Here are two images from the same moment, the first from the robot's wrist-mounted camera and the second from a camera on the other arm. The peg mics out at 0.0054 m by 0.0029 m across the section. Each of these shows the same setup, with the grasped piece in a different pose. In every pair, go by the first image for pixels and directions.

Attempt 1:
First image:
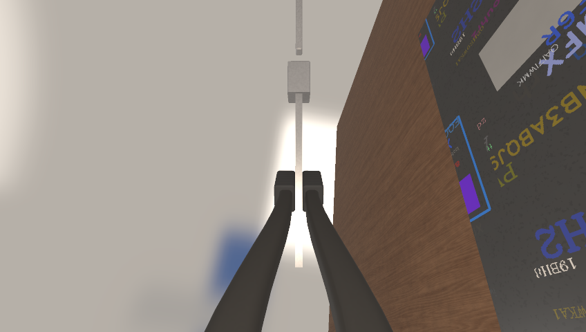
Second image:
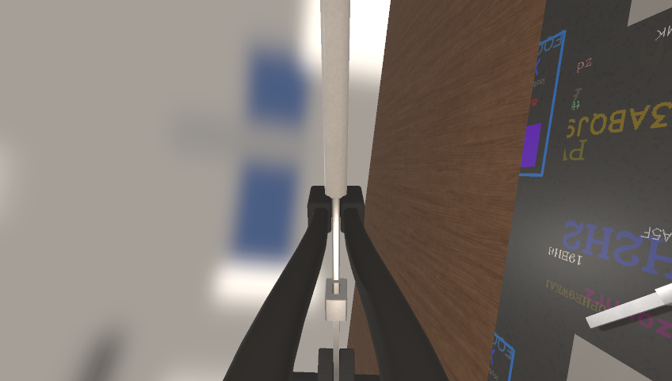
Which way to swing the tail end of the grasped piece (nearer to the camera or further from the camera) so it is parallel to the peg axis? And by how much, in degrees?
0°

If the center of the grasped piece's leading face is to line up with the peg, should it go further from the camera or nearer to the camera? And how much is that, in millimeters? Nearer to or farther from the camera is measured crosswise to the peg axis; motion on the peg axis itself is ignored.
0.0 mm

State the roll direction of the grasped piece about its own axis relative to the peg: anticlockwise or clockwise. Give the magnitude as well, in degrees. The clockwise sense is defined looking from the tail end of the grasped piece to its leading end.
0°
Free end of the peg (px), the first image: (298,52)

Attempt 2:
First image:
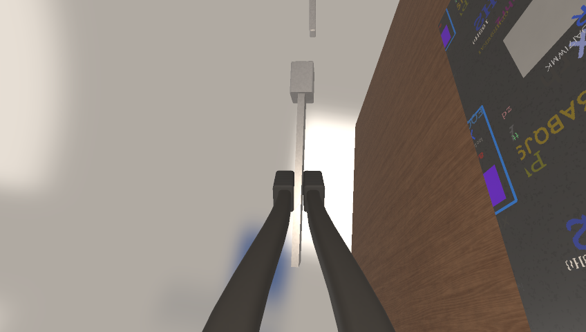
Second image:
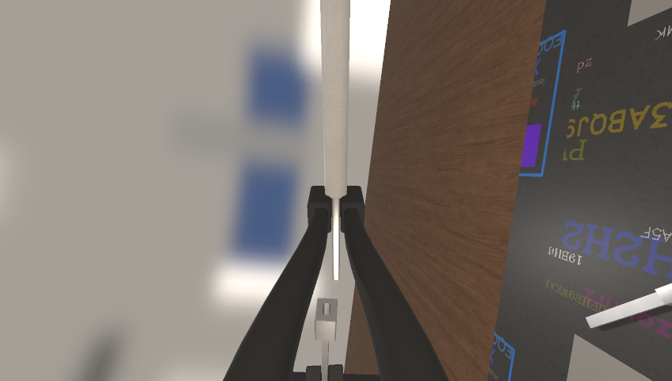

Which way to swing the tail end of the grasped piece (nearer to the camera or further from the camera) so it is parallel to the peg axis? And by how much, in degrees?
0°

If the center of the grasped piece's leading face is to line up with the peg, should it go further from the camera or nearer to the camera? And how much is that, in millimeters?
Further, 2.3 mm

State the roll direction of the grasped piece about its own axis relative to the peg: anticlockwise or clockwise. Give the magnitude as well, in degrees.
Anticlockwise, 1°
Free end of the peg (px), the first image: (312,34)

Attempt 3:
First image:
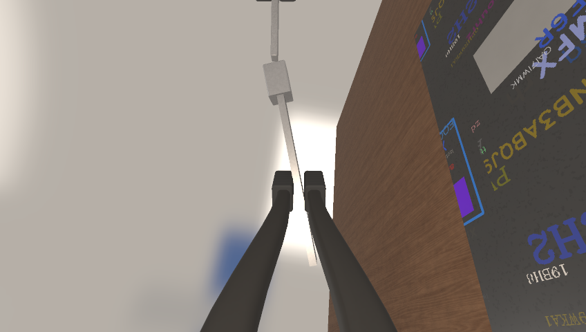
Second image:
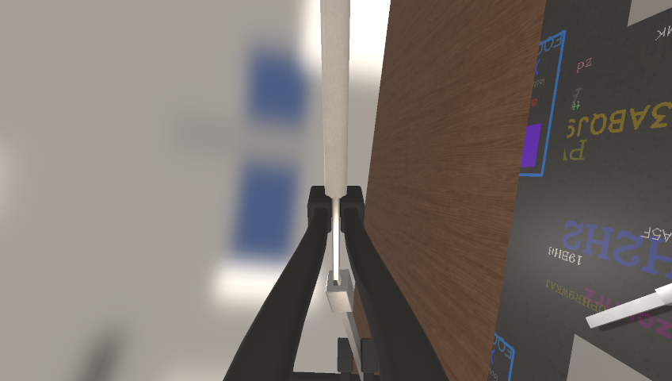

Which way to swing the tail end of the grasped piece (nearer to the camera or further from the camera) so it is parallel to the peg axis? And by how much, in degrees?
Nearer, 1°

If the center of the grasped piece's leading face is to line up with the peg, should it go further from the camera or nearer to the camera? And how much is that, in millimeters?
Nearer, 1.3 mm

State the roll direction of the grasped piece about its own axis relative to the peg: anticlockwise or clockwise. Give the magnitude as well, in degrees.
Anticlockwise, 4°
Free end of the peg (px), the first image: (274,58)

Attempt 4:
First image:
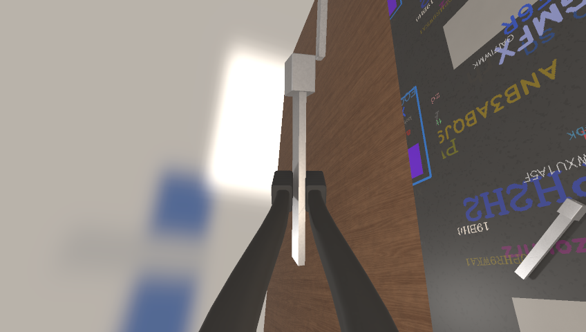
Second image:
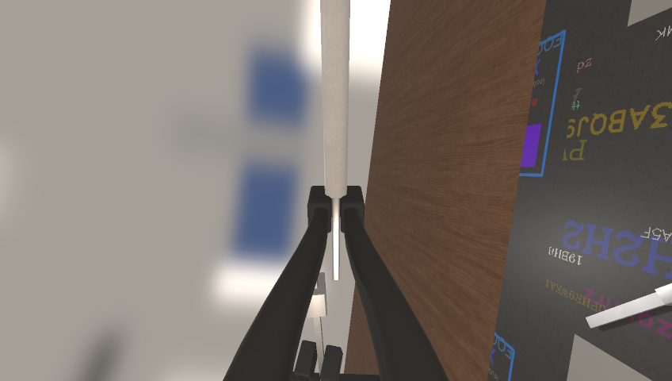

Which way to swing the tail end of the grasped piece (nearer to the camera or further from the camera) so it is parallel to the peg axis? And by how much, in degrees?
Nearer, 1°

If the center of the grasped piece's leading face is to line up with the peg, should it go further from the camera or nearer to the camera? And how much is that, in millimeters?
Further, 4.5 mm

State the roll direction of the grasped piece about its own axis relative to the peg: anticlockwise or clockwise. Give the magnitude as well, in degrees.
Clockwise, 5°
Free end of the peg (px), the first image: (320,58)

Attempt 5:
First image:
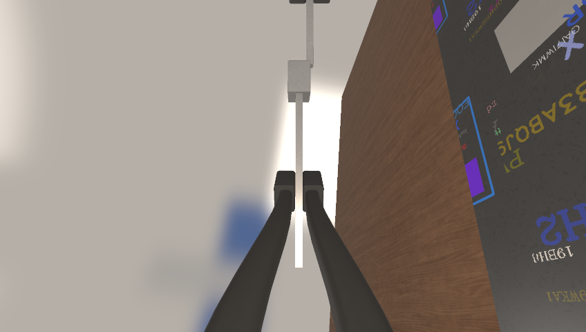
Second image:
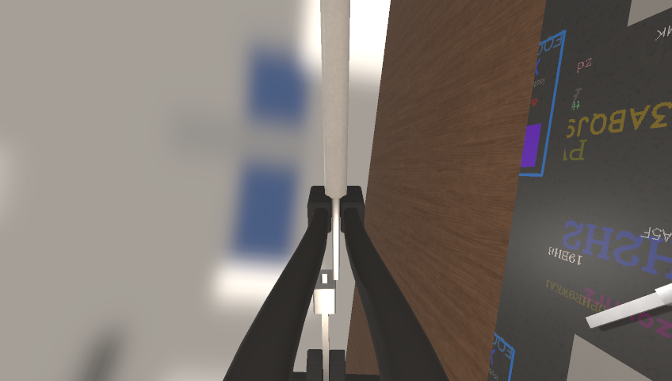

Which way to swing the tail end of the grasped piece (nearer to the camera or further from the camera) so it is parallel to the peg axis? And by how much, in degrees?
Further, 5°

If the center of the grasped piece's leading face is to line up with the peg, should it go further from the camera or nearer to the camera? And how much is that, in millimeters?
Further, 0.8 mm

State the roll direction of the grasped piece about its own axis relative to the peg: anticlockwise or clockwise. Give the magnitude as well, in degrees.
Clockwise, 2°
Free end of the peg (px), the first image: (310,66)

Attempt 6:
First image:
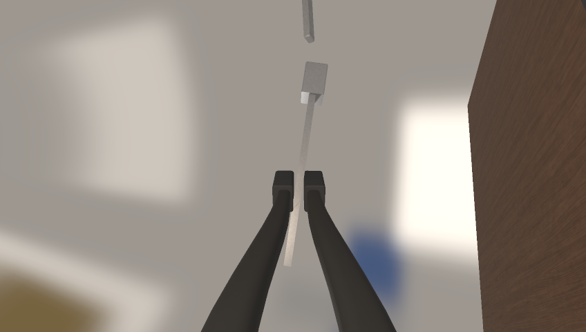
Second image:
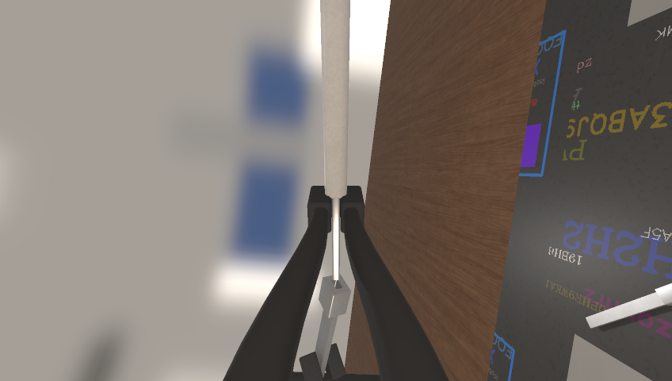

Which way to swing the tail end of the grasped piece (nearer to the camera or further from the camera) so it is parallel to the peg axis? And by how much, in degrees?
Further, 1°

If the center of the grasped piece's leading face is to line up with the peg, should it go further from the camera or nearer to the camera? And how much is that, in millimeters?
Nearer, 5.3 mm

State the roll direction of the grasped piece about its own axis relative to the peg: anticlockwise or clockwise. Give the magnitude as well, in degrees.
Clockwise, 26°
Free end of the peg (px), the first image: (309,39)
